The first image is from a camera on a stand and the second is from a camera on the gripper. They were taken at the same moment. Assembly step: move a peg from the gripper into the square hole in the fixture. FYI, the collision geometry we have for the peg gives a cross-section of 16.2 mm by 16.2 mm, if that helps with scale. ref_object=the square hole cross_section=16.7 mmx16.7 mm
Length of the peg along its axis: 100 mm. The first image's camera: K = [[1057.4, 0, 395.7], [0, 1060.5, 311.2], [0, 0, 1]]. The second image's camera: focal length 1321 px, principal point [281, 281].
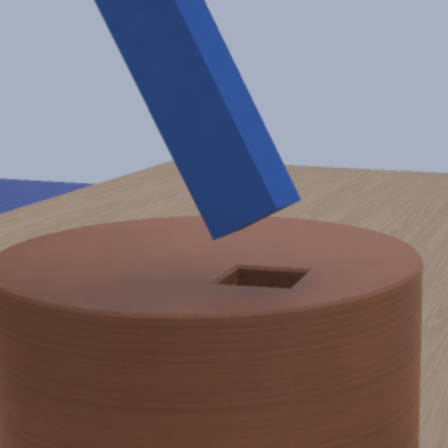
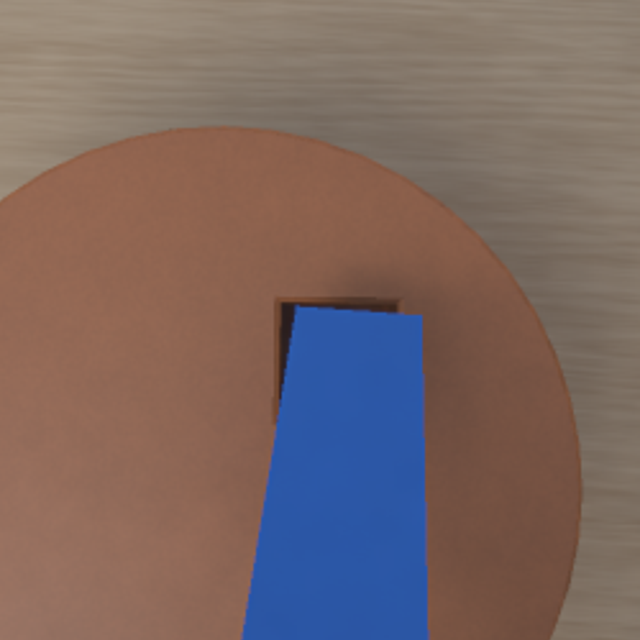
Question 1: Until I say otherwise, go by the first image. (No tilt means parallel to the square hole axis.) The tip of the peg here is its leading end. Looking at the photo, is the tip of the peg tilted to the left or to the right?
To the right.
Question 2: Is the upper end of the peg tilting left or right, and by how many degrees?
Left, 25.0 degrees
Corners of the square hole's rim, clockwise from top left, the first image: [213, 283], [237, 265], [307, 269], [288, 287]
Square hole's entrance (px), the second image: [338, 361]
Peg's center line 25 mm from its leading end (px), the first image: [206, 114]
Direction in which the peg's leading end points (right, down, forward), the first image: [0.43, 0.90, 0.10]
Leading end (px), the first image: [258, 219]
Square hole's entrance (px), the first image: [261, 276]
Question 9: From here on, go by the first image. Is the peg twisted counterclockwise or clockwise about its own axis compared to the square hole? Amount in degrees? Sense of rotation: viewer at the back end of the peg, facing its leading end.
2.7 degrees clockwise
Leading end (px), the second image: [355, 365]
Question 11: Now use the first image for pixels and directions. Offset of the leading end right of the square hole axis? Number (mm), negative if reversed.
-0.5
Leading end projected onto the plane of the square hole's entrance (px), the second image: [350, 361]
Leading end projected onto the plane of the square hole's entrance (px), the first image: [259, 277]
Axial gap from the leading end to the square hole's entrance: 13.0 mm
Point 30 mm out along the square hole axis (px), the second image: [347, 370]
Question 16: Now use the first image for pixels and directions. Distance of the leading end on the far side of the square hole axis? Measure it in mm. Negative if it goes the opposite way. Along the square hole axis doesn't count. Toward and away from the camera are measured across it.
-1.7
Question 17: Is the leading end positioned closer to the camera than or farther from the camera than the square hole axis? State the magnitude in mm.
1.7 mm closer
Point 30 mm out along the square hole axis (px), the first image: [259, 140]
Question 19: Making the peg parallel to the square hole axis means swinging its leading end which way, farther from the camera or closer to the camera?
Farther
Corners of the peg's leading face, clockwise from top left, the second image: [296, 306], [421, 315], [411, 422], [291, 412]
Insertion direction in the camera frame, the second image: [0.01, 0.03, 1.00]
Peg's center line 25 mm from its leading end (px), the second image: [347, 474]
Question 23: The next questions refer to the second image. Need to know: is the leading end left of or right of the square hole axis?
Right
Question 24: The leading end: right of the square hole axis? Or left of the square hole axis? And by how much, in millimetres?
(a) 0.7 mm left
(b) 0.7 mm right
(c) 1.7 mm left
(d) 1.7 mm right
d
